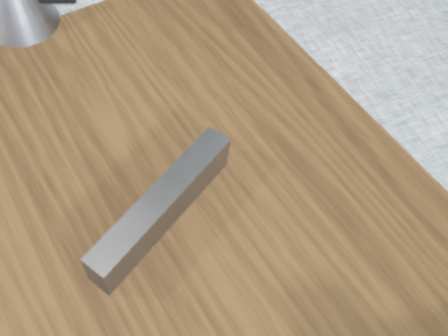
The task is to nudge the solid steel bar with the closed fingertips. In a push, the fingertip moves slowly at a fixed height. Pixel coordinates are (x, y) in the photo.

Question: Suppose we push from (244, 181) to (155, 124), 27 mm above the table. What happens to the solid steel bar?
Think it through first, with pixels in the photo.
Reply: In the photo, it goes mostly left.
The center of mass is at (161, 206). Projected to the push's height, it's at (161, 198).
The push's line passes above the center of mass.
Pushing left, above the center of mass, turns it counterclockwise.
Answer: It slides, and turns counterclockwise by about 40° (seen from above).
